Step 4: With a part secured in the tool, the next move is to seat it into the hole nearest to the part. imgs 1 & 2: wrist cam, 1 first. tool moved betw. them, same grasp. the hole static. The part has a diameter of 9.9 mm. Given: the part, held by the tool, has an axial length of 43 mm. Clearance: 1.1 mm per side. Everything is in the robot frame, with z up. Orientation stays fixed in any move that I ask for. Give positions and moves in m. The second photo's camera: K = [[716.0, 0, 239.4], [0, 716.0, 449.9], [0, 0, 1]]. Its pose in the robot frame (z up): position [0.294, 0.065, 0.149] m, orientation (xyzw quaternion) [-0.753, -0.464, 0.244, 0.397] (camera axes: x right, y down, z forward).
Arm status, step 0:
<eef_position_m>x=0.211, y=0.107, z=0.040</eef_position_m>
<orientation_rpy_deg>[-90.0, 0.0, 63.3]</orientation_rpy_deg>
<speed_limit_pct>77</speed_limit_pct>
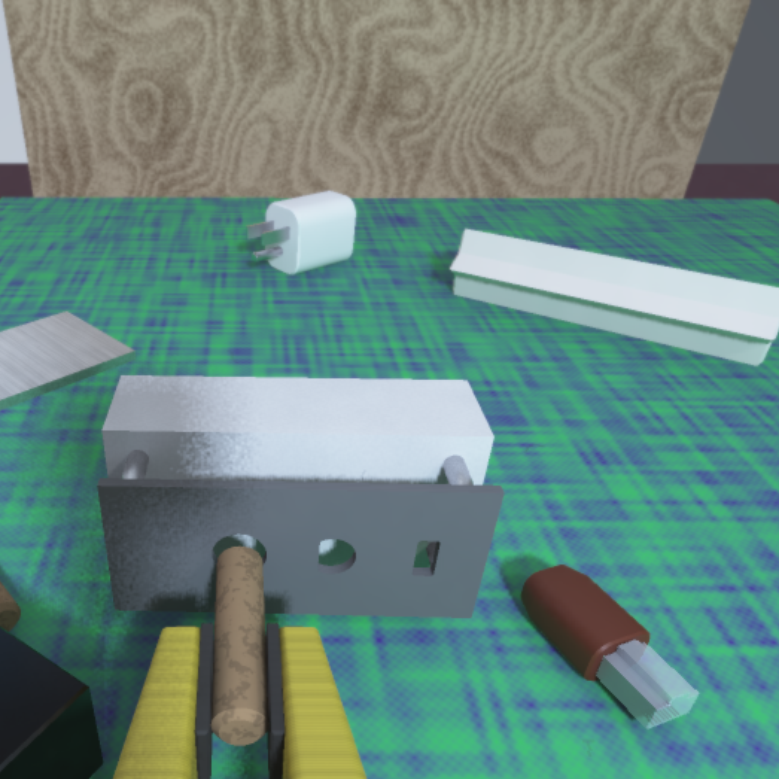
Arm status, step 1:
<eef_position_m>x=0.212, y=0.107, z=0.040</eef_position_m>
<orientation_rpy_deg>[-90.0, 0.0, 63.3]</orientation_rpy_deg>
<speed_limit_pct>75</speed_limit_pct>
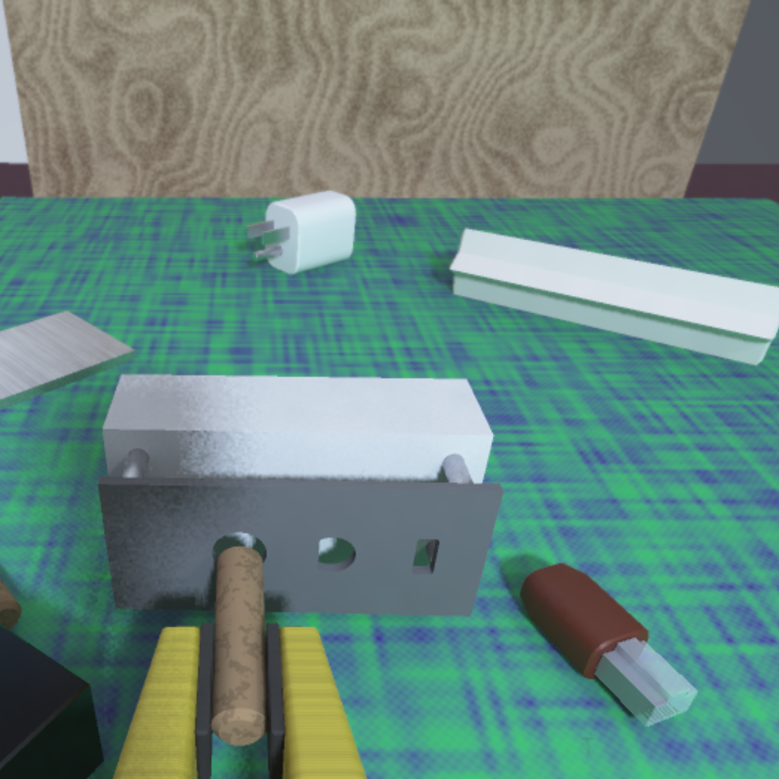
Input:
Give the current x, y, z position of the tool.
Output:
x=0.212, y=0.107, z=0.040
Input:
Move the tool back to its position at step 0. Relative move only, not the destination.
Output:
x=-0.001, y=0.000, z=0.000
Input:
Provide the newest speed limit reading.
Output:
75%
